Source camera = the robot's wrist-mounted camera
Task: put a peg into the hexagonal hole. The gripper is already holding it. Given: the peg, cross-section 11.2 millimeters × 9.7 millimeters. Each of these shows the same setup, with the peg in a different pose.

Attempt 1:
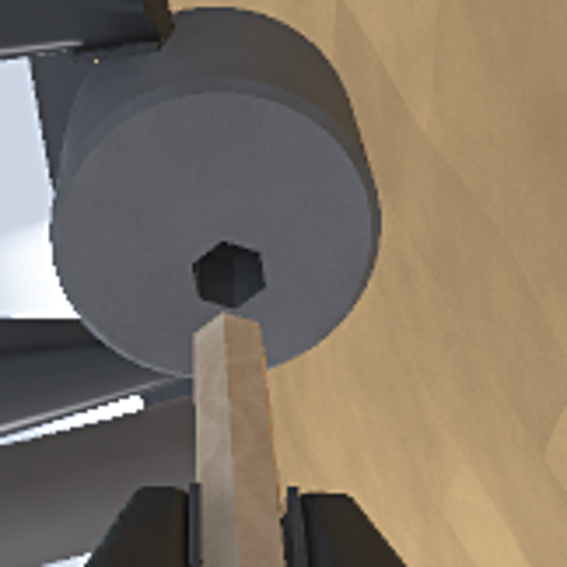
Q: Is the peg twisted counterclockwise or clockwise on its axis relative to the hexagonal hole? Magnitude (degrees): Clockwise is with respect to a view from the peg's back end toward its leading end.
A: 0°
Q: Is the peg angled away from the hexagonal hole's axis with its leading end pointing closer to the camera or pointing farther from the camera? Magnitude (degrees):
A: 0°
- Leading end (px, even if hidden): (229, 343)
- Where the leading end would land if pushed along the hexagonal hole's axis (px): (224, 275)
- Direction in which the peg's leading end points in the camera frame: [0.06, -0.58, 0.81]
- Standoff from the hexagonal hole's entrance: 21.3 mm

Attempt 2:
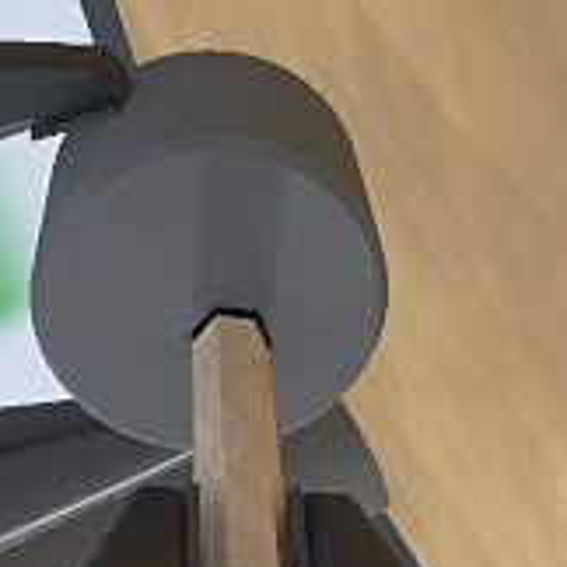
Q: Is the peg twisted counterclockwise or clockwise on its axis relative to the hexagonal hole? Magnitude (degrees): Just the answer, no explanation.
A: 0°
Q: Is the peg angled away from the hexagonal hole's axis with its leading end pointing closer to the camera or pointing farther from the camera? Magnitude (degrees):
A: 0°
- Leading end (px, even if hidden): (230, 344)
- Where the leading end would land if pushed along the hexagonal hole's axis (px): (230, 340)
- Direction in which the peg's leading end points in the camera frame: [0.06, -0.57, 0.82]
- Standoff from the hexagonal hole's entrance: 1.3 mm

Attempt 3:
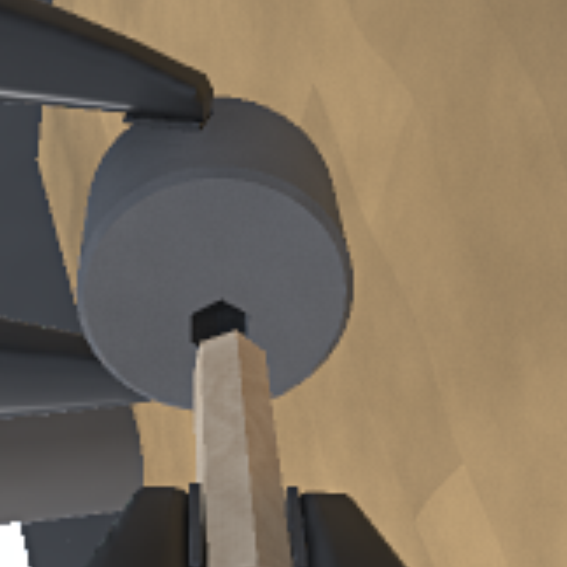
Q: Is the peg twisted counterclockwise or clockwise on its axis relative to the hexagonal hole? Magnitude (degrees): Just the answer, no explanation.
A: 7° clockwise
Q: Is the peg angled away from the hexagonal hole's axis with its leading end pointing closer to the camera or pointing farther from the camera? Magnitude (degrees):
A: 4° farther
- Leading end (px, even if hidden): (229, 362)
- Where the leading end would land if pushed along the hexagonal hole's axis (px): (220, 215)
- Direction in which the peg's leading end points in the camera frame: [0.06, -0.51, 0.86]
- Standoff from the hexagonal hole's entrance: 51.5 mm

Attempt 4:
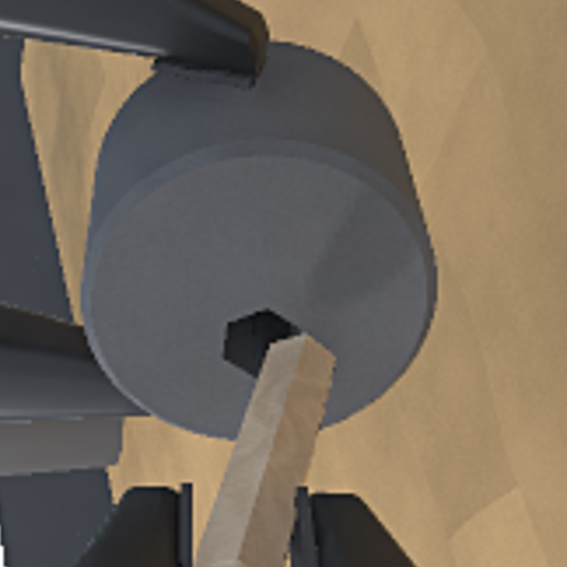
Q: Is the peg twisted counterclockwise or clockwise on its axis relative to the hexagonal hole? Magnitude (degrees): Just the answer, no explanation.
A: 1° clockwise
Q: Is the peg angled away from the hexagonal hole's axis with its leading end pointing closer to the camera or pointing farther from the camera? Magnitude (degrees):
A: 9° farther
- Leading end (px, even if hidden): (300, 365)
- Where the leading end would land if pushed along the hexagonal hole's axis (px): (298, 347)
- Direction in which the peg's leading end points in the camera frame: [0.27, -0.50, 0.82]
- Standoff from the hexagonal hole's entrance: 4.8 mm
